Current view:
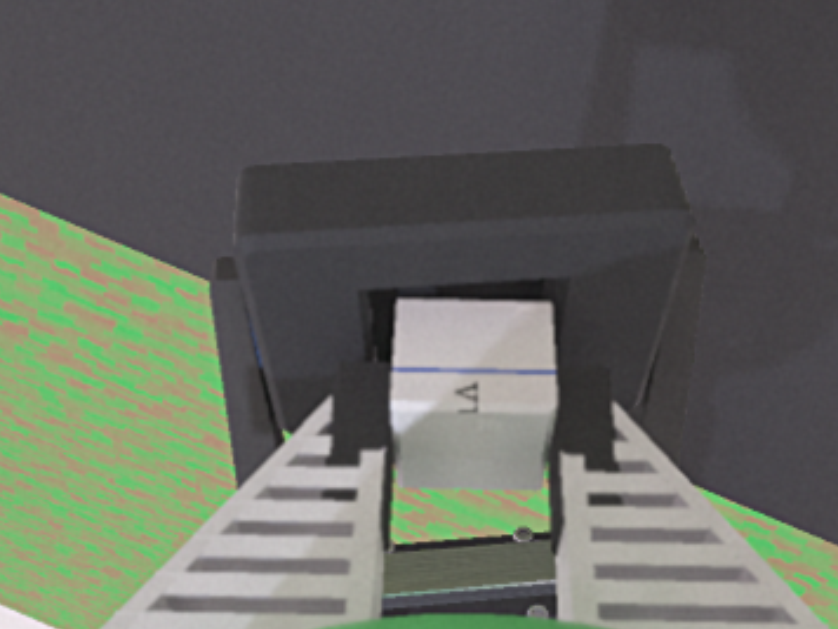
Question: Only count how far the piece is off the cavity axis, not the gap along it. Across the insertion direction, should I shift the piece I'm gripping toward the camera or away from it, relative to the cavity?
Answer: I should shift it away from the camera.
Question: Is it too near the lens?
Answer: Yes
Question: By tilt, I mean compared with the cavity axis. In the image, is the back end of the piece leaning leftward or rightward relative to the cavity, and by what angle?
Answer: Leftward, 6.5°
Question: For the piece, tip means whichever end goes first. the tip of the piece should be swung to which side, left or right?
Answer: left
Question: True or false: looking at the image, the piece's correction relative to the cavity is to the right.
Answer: False
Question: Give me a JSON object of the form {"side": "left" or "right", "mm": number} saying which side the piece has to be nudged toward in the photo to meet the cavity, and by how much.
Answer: {"side": "left", "mm": 2}
